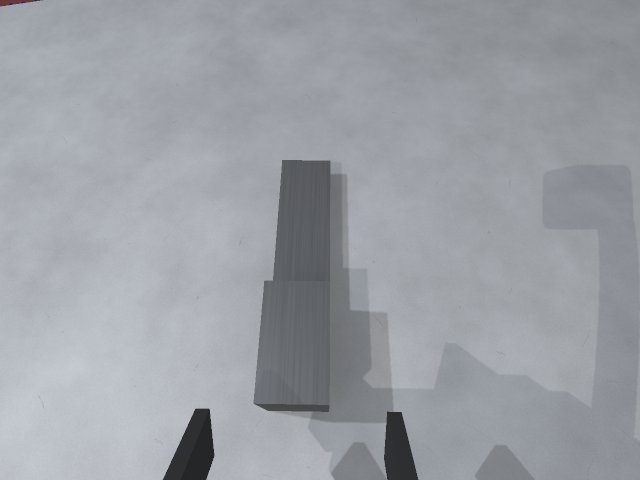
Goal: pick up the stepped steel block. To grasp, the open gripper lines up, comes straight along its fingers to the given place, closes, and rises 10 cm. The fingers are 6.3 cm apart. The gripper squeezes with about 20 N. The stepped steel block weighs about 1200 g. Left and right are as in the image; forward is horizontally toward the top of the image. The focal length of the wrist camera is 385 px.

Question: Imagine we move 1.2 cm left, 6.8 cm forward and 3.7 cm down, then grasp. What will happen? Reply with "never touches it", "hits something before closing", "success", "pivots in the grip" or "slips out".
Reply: success

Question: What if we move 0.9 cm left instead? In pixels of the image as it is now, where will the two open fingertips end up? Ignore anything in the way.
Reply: (187, 431) and (359, 434)

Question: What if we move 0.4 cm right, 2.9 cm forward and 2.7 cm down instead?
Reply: (244, 363) and (381, 365)

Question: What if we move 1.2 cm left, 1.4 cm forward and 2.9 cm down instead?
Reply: (205, 398) and (346, 401)

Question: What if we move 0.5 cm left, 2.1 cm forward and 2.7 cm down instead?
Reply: (222, 380) and (362, 382)
